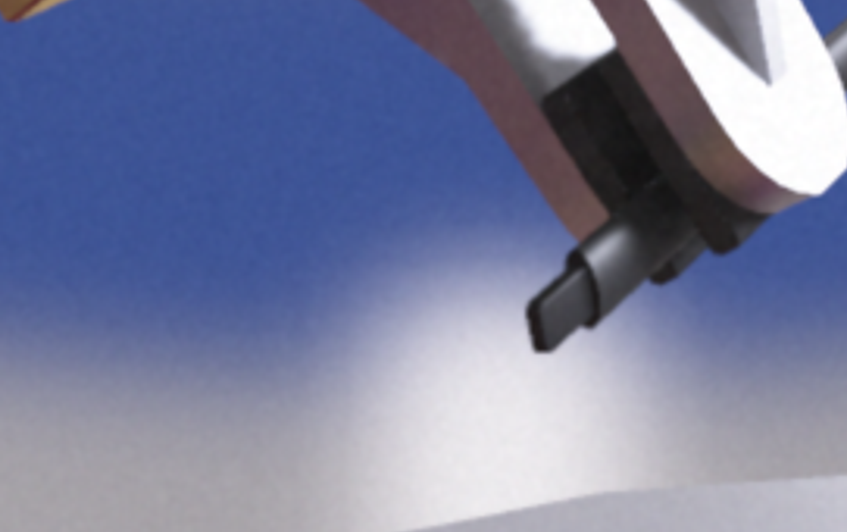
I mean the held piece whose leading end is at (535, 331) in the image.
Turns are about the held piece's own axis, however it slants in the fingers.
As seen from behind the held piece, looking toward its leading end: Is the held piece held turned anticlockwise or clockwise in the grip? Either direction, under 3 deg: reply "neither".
Anticlockwise

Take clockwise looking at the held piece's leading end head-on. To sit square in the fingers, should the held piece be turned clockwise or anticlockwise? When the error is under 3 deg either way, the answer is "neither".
Anticlockwise

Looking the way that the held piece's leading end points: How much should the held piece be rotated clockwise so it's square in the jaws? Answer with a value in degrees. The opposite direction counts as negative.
25
